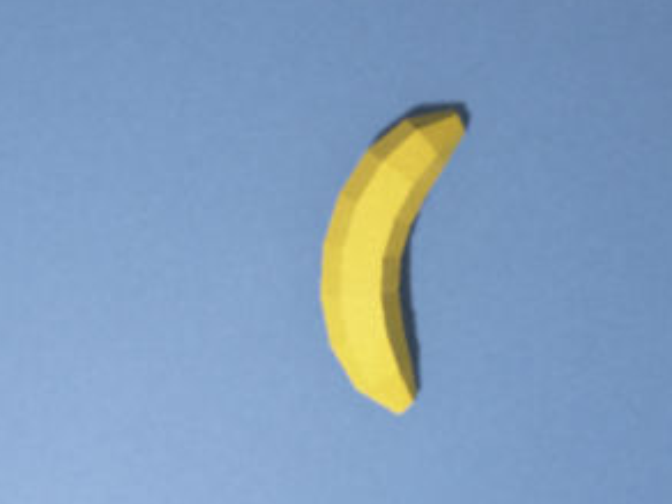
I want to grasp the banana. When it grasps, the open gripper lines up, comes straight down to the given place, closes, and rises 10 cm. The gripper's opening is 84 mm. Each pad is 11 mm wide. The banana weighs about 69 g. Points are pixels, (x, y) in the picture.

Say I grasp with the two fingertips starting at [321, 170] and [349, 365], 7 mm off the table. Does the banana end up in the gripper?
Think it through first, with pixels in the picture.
Way in: a finger hits the banana at [362, 369].
Answer: No
